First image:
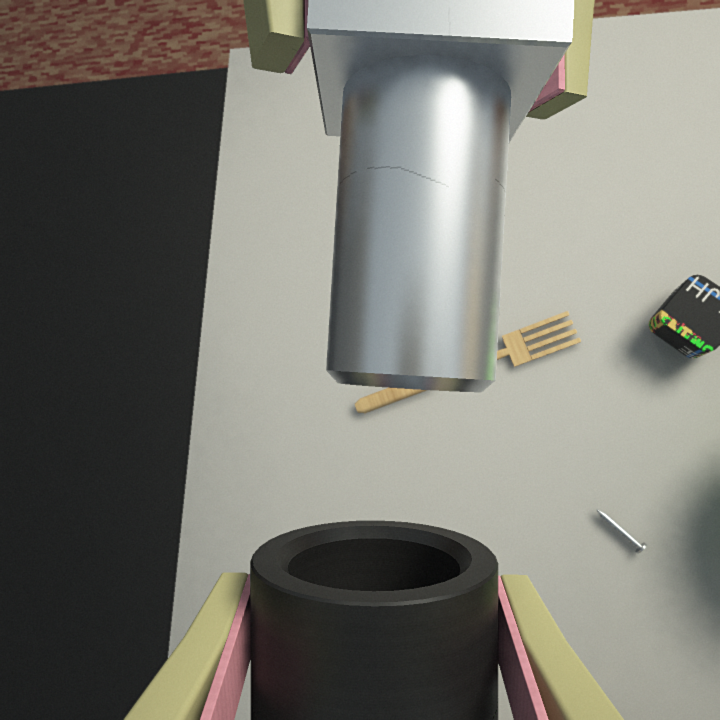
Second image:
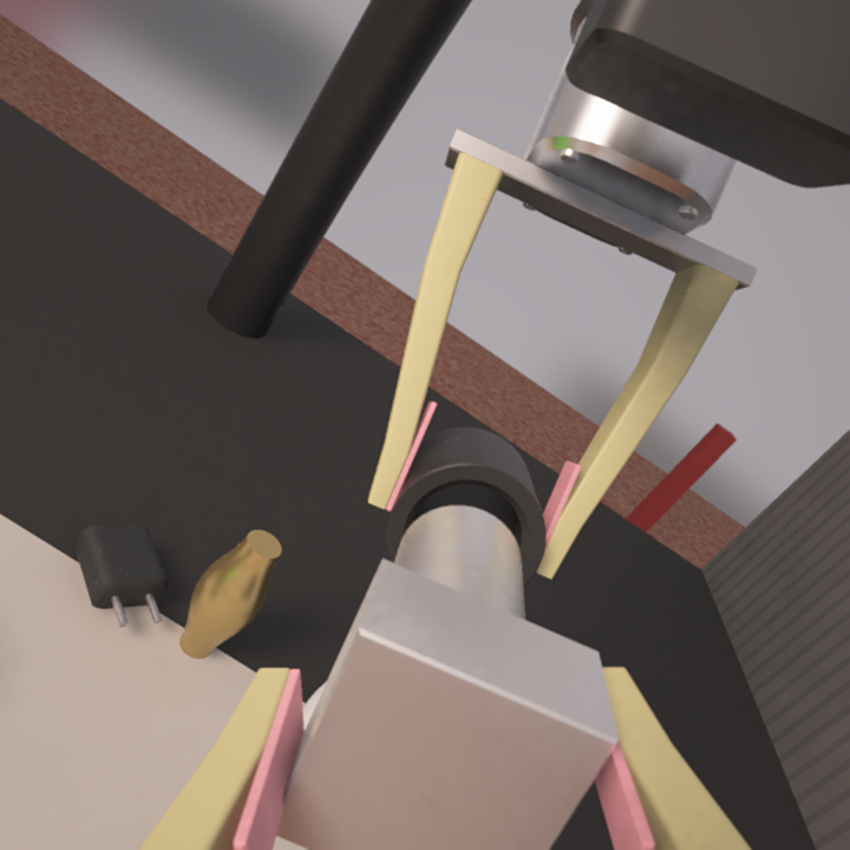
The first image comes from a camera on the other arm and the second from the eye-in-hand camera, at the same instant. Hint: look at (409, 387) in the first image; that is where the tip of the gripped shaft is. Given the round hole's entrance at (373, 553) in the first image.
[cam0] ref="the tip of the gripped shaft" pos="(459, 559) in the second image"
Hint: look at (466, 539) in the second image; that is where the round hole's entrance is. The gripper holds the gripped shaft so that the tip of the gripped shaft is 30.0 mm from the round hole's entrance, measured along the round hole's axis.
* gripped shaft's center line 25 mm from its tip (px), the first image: (417, 237)
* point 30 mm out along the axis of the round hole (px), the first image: (373, 385)
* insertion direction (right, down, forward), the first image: [0.00, 1.00, 0.01]
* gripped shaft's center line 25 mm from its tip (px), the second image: (452, 617)
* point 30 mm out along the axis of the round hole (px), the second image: (469, 594)
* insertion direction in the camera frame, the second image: [0.03, -0.27, 0.96]
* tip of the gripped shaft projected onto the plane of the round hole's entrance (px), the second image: (457, 508)
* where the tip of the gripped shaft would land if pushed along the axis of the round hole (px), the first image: (409, 567)

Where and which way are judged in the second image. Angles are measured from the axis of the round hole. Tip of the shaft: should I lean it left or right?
Left.

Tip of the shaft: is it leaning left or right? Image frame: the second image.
Right.

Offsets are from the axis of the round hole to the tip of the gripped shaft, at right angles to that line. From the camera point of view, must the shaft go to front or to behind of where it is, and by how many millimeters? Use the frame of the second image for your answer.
To behind, 9.0 mm

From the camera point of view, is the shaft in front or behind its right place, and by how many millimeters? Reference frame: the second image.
In front, 9.0 mm
